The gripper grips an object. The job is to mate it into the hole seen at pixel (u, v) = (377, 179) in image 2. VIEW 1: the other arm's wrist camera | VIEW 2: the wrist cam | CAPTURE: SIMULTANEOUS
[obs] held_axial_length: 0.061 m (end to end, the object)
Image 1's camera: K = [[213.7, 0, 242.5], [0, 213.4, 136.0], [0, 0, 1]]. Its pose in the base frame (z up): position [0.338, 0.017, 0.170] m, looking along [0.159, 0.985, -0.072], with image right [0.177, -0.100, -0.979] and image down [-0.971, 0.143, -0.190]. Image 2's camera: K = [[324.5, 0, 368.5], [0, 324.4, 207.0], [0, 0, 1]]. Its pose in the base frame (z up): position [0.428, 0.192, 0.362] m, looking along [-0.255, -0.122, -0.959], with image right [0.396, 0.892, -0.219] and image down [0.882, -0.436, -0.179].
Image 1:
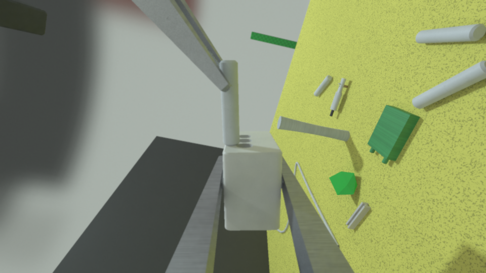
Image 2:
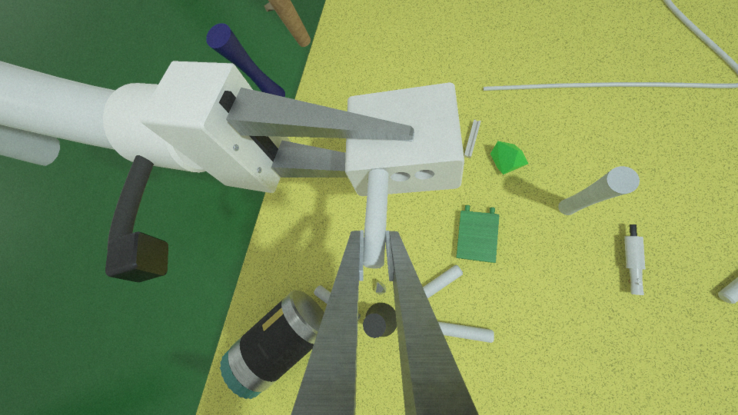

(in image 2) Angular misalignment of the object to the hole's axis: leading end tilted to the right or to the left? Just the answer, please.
right
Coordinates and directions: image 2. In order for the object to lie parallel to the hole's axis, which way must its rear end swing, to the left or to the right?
right
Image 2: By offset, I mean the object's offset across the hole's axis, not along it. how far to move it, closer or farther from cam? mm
farther, 10.4 mm
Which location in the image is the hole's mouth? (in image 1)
(244, 145)
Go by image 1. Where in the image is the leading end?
(231, 144)
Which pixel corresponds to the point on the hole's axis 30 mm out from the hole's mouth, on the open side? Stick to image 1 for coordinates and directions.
(244, 106)
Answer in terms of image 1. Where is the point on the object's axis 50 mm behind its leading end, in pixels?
(229, 77)
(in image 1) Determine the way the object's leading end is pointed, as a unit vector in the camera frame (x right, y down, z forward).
[0.02, 0.96, 0.28]
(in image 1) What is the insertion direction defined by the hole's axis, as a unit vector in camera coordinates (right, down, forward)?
[0.01, 0.98, 0.22]
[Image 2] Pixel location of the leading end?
(378, 172)
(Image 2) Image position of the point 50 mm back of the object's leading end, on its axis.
(374, 247)
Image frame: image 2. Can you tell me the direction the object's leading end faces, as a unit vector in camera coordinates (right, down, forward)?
[0.07, -0.92, 0.39]
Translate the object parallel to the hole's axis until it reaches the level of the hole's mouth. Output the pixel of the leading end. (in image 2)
(378, 171)
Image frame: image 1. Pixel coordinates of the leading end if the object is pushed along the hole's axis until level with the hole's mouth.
(231, 144)
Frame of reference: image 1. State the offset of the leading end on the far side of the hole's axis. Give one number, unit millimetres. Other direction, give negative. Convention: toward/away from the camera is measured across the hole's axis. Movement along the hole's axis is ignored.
+3.1
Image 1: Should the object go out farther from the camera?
No
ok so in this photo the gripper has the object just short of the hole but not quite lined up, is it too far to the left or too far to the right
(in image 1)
too far to the left
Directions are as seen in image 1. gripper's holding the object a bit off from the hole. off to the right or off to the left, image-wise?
to the left
